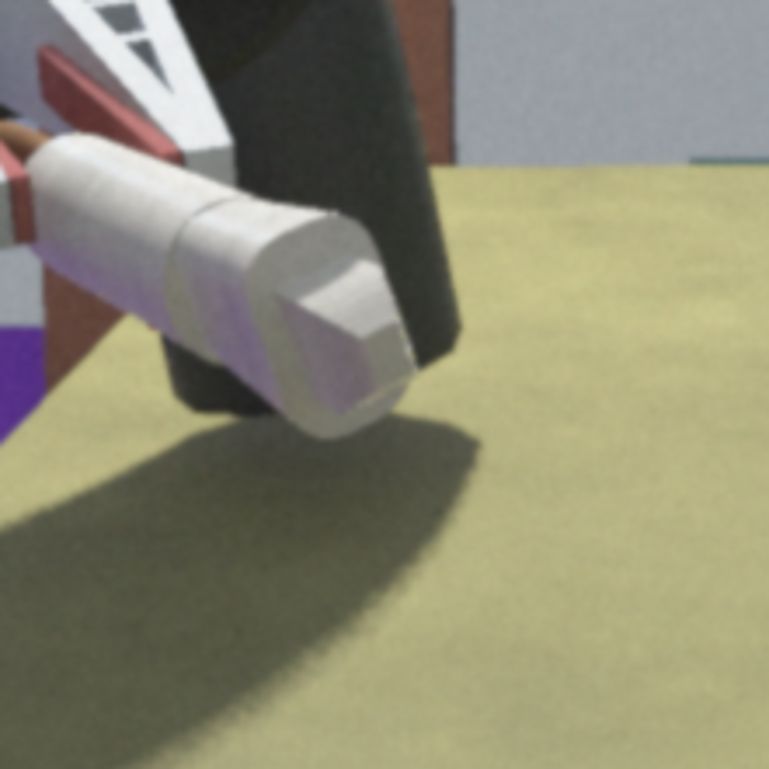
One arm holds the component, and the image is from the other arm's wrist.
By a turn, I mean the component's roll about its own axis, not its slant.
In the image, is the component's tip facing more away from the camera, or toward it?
toward
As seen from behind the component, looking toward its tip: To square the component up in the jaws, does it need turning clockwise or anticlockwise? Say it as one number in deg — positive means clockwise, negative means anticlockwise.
-14
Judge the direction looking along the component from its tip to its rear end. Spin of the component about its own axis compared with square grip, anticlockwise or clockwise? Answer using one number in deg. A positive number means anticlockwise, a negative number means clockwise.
14
